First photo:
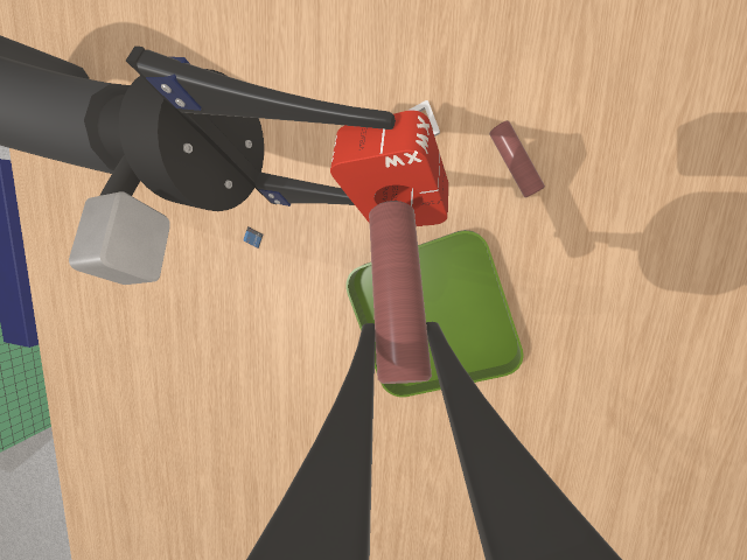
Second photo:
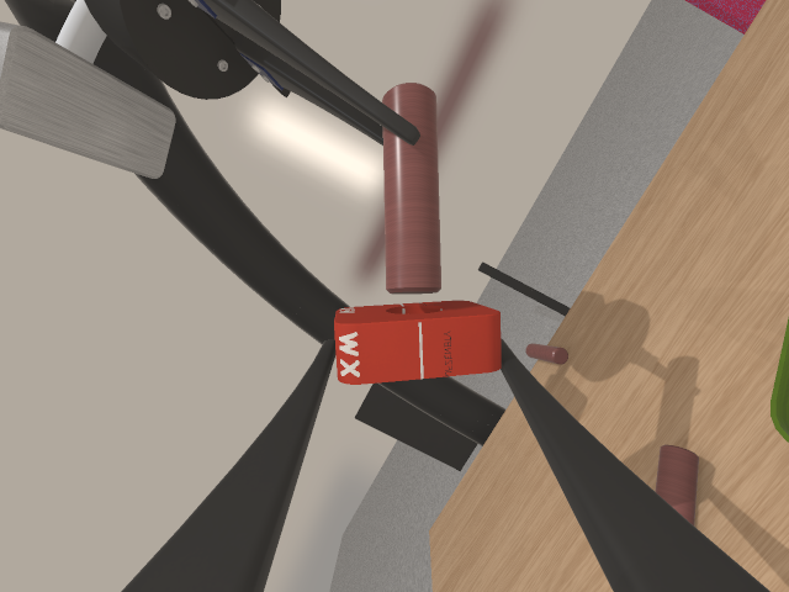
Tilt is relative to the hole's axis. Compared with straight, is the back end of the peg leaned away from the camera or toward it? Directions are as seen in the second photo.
Away from the camera

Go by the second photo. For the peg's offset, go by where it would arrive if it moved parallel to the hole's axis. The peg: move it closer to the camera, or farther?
Farther

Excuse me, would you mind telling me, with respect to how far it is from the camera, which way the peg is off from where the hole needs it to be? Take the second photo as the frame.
Too near the camera

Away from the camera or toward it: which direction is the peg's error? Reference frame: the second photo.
Toward the camera.
